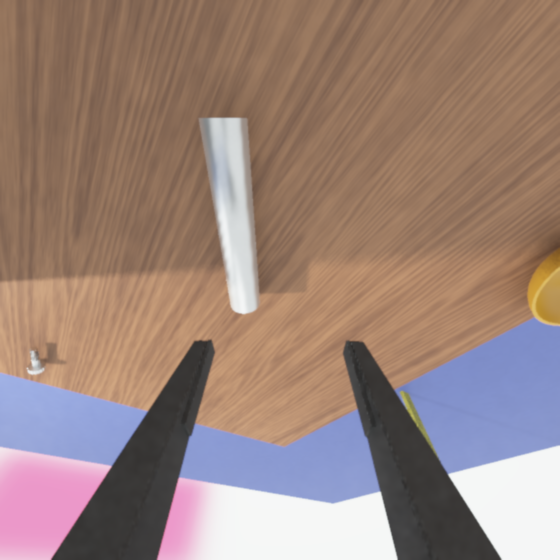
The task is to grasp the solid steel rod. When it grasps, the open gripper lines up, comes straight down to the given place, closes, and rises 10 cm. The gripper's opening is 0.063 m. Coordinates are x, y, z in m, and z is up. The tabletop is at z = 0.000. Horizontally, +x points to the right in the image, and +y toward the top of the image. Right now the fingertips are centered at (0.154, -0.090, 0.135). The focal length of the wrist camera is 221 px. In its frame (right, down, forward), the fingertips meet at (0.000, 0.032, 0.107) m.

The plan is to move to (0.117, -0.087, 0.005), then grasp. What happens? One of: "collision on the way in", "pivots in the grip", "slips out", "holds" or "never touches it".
holds

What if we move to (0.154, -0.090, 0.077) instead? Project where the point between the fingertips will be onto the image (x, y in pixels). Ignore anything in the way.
(279, 277)

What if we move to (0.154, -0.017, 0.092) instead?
(279, 163)

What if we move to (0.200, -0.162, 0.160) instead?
(358, 462)

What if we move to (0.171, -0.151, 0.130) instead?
(305, 399)

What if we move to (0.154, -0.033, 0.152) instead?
(278, 264)

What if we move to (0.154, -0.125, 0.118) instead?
(279, 359)

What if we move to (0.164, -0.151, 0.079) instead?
(291, 337)

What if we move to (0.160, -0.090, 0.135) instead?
(291, 345)
